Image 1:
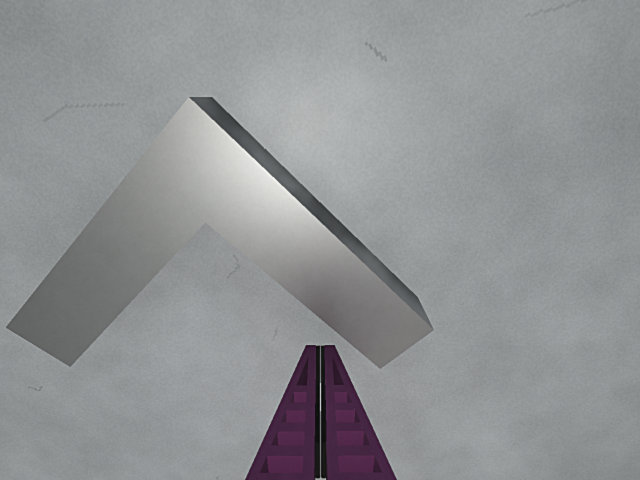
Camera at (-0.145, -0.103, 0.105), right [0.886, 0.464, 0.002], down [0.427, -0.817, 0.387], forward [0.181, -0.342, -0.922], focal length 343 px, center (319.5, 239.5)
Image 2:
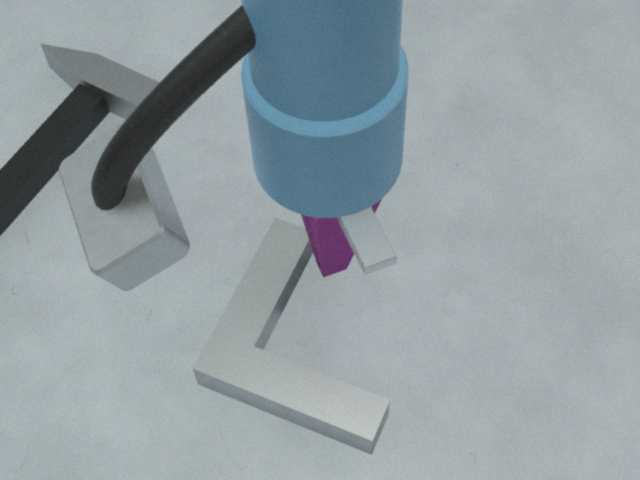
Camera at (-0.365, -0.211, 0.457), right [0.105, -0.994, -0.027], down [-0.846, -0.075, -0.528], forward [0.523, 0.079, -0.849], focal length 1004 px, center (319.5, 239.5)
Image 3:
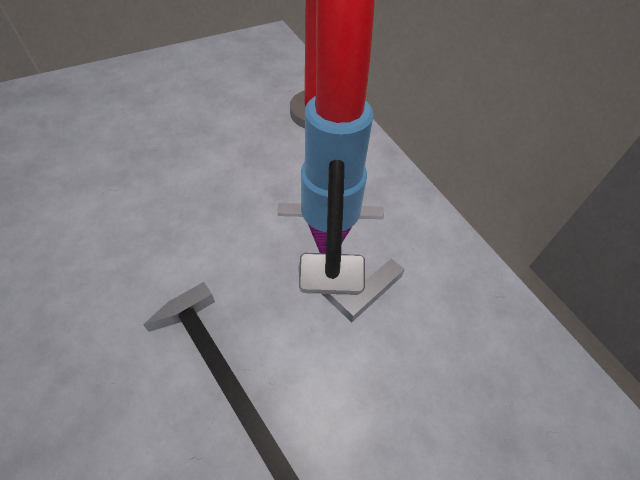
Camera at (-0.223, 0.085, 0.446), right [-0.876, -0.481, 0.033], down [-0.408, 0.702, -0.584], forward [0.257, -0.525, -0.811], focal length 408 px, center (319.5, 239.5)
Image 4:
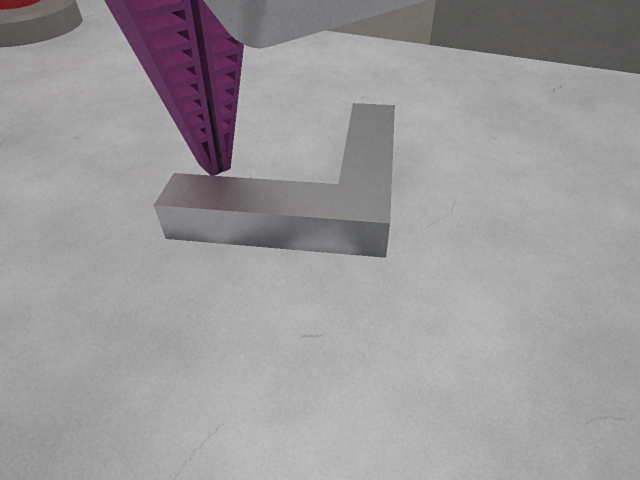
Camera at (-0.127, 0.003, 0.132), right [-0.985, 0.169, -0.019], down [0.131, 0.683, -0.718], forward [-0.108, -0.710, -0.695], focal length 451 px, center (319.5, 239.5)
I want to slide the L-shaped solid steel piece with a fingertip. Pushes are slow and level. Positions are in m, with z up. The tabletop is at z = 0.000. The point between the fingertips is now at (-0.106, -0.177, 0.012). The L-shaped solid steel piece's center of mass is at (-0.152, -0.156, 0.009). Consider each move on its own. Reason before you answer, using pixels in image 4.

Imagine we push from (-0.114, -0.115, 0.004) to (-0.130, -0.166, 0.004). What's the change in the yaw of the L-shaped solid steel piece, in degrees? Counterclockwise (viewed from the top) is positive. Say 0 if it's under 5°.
Center of mass: (319, 187)
Path: (238, 274) to (269, 188)
Looking along the push, its line passes 0.024 m left of the center of mass.
Pushing on the left turns it clockwise.
Answer: -33

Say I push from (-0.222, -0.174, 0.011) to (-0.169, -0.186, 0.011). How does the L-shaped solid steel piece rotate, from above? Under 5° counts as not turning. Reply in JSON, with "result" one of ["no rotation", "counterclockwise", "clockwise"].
Center of mass: (319, 187)
Path: (454, 145) to (343, 144)
Looking along the push, its line passes 0.033 m right of the center of mass.
Pushing on the right turns it counterclockwise.
Answer: {"result": "counterclockwise"}

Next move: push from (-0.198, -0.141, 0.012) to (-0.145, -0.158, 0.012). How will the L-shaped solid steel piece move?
Center of mass: (319, 187)
Path: (431, 189) to (303, 181)
The line of the push goes through the center of mass.
That leaves almost no lever to turn it.
Answer: It slides along with almost no turn.

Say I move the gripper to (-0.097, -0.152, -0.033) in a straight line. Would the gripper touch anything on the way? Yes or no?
Path of the gripper's tip: (214, 166) to (213, 274)
Height above the table: 0.012 m to -0.033 m
After 0.009 m, a finger hits the L-shaped solid steel piece at (200, 175).
Answer: Yes

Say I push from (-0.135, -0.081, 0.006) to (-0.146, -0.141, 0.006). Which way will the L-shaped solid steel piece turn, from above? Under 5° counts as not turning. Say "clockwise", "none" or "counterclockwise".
Center of mass: (319, 187)
Path: (307, 339) to (313, 215)
Looking along the push, its line passes 0.002 m left of the center of mass.
That leaves almost no lever to turn it.
Answer: none

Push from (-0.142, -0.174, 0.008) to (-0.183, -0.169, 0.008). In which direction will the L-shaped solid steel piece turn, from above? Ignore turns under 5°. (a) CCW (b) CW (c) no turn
Center of mass: (319, 187)
Path: (292, 169) to (380, 165)
Looking along the push, its line passes 0.017 m left of the center of mass.
Pushing on the left turns it clockwise.
Answer: b

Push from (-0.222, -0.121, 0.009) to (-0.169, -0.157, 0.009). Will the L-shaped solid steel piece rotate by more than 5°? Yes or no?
Center of mass: (319, 187)
Path: (503, 218) to (356, 181)
Looking along the push, its line passes 0.010 m right of the center of mass.
Pushing on the right turns it counterclockwise.
Answer: Yes

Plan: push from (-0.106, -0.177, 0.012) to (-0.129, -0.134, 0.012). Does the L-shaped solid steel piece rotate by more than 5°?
Center of mass: (319, 187)
Path: (214, 166) to (272, 221)
Looking along the push, its line passes 0.030 m right of the center of mass.
Pushing on the right turns it counterclockwise.
Answer: Yes.
